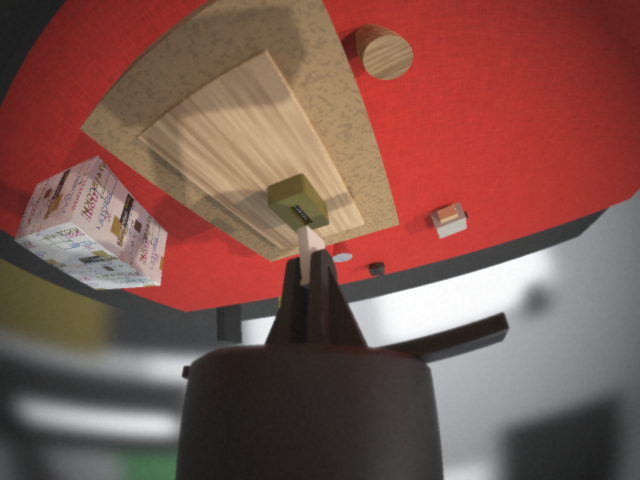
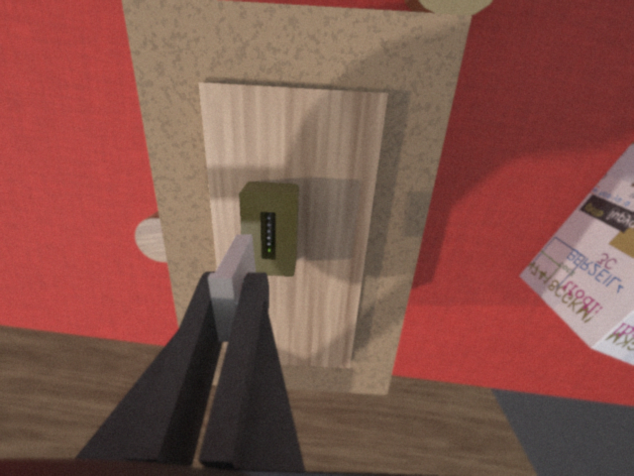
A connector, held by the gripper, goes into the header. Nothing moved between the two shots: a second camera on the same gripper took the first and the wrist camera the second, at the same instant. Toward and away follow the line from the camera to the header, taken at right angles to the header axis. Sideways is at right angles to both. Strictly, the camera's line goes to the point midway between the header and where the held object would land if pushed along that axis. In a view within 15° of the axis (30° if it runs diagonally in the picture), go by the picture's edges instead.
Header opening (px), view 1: (300, 215)
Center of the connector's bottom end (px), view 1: (311, 235)
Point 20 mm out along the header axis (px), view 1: (304, 252)
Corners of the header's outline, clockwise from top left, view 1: (287, 208), (297, 204), (313, 222), (303, 225)
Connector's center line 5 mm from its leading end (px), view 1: (312, 245)
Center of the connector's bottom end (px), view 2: (246, 259)
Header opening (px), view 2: (268, 236)
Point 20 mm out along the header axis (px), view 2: (258, 266)
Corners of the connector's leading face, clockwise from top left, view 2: (235, 233), (252, 234), (256, 283), (241, 283)
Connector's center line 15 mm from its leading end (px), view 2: (235, 287)
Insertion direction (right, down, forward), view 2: [0.02, -0.45, 0.89]
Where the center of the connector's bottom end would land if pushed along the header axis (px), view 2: (254, 240)
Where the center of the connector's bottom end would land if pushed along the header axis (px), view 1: (308, 210)
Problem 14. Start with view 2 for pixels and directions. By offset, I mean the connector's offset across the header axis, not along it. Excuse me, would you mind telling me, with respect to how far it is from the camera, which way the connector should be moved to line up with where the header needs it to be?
Nearer the camera
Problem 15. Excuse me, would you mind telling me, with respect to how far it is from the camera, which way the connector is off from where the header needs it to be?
Too far from the camera
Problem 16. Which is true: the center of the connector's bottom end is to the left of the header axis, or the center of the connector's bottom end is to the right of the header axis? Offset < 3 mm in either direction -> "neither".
Left
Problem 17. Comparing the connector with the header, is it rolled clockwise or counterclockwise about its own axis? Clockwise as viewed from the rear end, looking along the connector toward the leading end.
Counterclockwise
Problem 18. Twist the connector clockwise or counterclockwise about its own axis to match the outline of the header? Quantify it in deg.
3° clockwise
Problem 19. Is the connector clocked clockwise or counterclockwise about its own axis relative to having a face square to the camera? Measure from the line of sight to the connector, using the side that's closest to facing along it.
Counterclockwise
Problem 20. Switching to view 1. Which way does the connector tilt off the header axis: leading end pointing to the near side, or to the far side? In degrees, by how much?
0°
